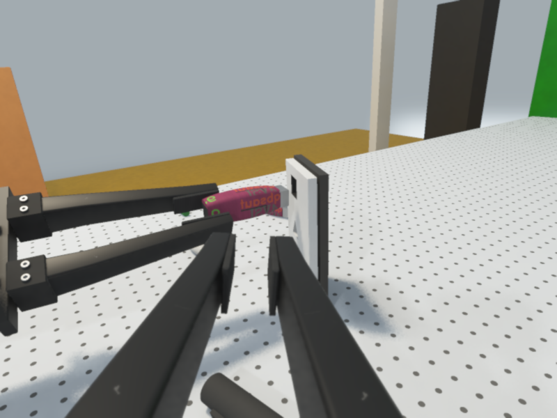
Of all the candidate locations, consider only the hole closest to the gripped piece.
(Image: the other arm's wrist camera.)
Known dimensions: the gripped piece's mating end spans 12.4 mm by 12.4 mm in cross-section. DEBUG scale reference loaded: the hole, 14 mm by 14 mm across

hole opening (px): (293, 186)
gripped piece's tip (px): (285, 195)
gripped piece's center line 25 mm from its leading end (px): (253, 201)
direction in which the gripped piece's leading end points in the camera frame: [0.89, -0.20, 0.41]
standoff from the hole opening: 6.8 mm
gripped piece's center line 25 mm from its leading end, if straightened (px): (251, 199)
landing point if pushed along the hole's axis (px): (294, 193)
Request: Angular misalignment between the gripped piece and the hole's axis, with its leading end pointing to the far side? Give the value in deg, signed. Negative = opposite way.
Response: 13
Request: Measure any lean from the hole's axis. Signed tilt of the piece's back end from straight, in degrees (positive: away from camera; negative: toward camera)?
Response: -13°
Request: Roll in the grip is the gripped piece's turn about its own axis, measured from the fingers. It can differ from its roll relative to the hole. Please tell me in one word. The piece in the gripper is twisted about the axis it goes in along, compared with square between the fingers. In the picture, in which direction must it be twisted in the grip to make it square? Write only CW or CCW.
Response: CW
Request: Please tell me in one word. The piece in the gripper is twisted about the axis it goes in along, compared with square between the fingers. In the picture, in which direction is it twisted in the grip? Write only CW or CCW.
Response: CCW
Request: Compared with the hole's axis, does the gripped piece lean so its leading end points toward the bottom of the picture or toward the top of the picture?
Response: up
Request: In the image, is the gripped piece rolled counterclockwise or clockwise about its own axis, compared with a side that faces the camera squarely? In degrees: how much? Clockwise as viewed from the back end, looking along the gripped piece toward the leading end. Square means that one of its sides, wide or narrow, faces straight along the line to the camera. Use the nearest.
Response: Hard to tell from this view: somewhere between 46 degrees clockwise and 18 degrees clockwise. A closer look or another angle would help.
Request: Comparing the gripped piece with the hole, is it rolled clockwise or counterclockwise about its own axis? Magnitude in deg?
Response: Can't tell exactly from this view: probably between 16 degrees clockwise and 12 degrees counterclockwise. A closer look or another angle would help.
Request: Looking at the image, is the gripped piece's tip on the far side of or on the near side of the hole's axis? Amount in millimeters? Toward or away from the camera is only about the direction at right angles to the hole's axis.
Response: Can't tell exactly from this view: probably between 3.0 mm to the near side and 11.0 mm to the far side. A closer look or another angle would help.
